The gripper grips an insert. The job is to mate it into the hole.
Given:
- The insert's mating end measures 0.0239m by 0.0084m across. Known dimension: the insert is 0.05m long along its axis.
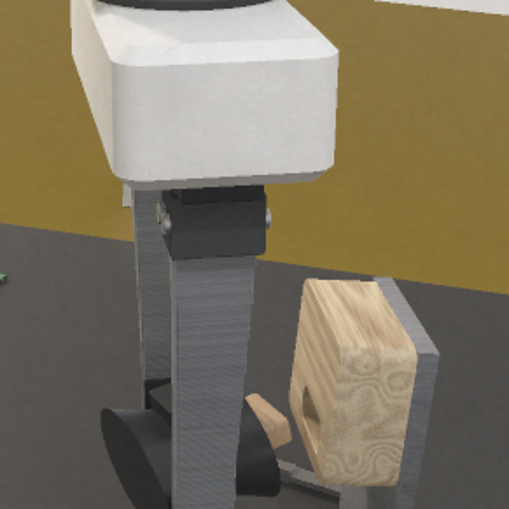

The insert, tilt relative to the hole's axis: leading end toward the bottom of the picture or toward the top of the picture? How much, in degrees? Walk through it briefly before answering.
Leading end at (273, 416)
50 mm back along its center line: (135, 474)
If it were straight, that would be at (121, 411)
The difference has a component of 61.4 px toward the bottom of the picture
At about 3.18 px/mm, that's 61.4 / 3.18 = 19.3 mm
Its tail end leans asin(19.3 / 50) = 23° that way, so its leading end points toward the top of the picture
So: up, 23°
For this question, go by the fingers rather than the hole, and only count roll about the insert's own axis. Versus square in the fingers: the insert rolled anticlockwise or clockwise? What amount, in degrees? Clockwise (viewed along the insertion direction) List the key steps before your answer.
Across its leading end, its midline runs from (271, 405) to (275, 426)
Square in the fingers, that would run from (271, 406) to (275, 426)
So it's rolled about 1° anticlockwise
So: anticlockwise, 1°
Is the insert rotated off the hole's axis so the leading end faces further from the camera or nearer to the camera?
further
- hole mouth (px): (310, 418)
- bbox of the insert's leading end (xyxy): [255, 392, 292, 441]
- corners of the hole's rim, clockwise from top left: (305, 383), (321, 424), (317, 455), (300, 413)
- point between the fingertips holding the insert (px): (184, 471)
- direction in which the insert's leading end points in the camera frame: [0.90, -0.32, 0.28]
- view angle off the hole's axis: 77°
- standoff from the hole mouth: 12.9 mm
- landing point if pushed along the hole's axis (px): (312, 417)
